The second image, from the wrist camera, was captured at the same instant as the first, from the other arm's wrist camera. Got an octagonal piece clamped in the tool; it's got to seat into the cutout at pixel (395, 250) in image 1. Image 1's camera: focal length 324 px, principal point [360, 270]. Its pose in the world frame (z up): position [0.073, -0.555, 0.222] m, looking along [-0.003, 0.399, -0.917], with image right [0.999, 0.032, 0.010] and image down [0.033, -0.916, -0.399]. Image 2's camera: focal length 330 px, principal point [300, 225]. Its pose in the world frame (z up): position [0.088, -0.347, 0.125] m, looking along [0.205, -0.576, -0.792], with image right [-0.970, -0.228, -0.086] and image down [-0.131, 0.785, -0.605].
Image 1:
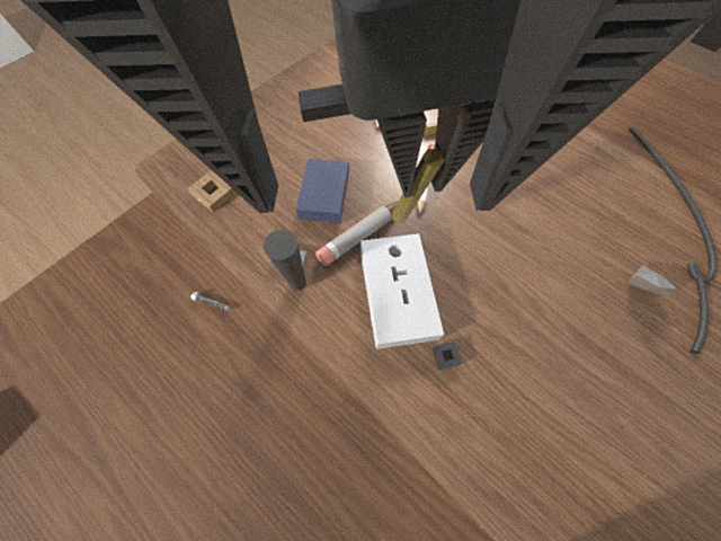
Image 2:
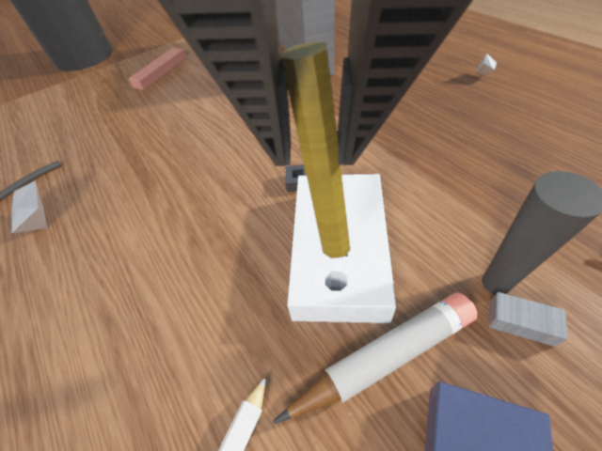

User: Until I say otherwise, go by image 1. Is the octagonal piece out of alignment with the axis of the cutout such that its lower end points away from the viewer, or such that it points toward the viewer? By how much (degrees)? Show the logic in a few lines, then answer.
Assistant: If it were straight, the octagonal piece would be seen about 34° from end-on
It's seen about 29° from end-on
Its upper end leans 34 - 29 = 5° toward the viewer, so its lower end points away from the viewer
Final answer: away, 5°
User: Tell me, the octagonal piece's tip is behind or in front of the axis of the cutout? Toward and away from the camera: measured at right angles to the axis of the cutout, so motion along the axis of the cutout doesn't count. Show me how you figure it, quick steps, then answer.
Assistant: Image 1: lower end at [399, 216], cutout at [395, 250]
Image 2: lower end at [336, 247], cutout at [335, 280]
Let g be the gap along the axis, d the offset away from image 1's camera, and s the offset to the right in image 1
s ≈ -3.1 mm
In image 1 it looks 25.7 mm out along the axis: 0.47 g + 0.88 d + 0.01 s = 25.7
In image 2 it looks 12.9 mm out along the axis: 0.47 g - 0.82 d + 0.33 s = 12.9
Solving: g = 41.7 mm, d = 6.9 mm
Final answer: behind
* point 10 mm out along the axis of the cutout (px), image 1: [397, 245]
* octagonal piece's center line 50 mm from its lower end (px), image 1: [420, 181]
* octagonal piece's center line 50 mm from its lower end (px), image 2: [318, 135]
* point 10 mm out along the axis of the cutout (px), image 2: [335, 270]
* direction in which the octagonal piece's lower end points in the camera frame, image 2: [0.18, 0.71, 0.68]
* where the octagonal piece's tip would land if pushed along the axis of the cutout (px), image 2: [336, 293]
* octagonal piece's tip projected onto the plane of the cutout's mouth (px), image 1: [393, 243]
